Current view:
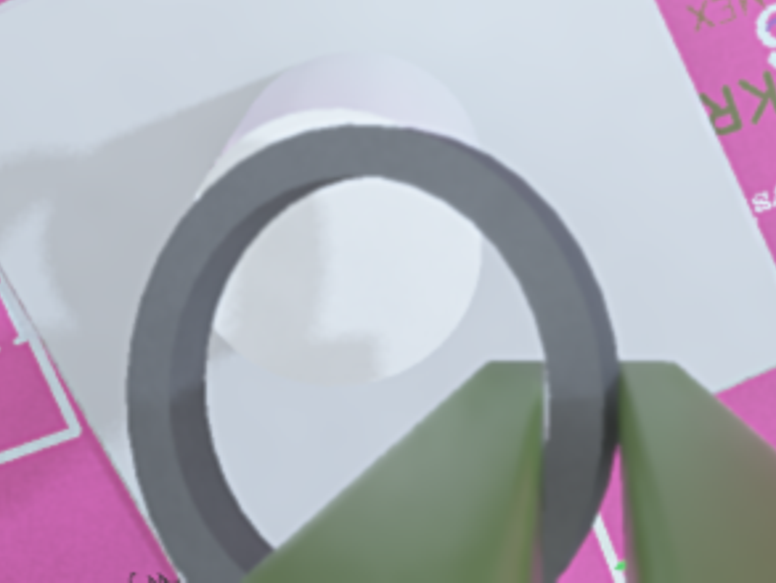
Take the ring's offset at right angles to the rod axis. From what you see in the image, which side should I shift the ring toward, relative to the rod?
The left
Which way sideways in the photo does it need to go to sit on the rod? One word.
left
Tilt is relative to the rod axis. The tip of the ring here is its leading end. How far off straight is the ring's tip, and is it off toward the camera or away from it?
15°, away from the camera
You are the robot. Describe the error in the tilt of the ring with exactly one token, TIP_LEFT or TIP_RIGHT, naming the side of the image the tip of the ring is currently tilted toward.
TIP_RIGHT
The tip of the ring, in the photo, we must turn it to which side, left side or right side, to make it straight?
left
